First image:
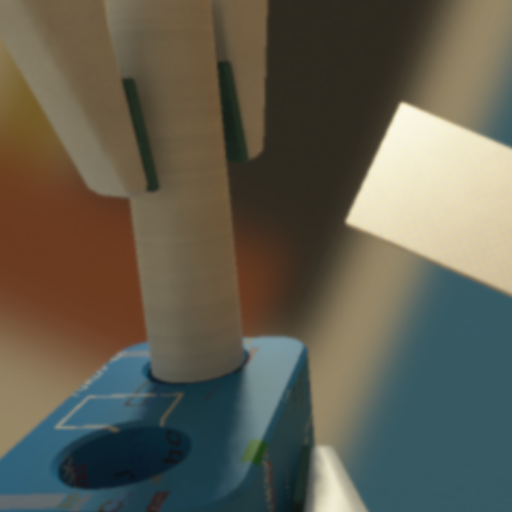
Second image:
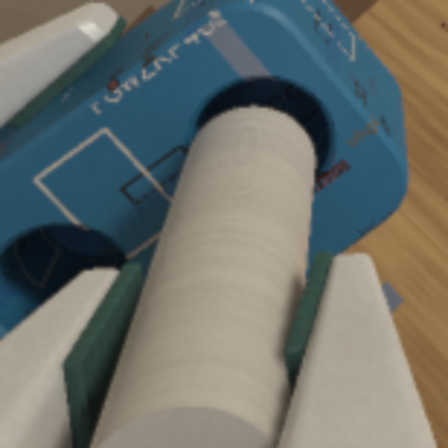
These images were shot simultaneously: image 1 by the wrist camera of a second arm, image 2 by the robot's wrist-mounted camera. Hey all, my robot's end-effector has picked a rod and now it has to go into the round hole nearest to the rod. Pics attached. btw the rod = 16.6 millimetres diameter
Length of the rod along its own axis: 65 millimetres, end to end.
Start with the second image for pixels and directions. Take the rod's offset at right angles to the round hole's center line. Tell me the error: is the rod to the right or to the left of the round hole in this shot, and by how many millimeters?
To the left, 0.7 millimeters
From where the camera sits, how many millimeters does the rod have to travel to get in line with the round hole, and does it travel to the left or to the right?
0.7 mm, to the right
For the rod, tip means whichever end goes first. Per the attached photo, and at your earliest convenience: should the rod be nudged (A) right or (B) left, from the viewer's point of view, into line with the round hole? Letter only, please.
A
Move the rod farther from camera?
No
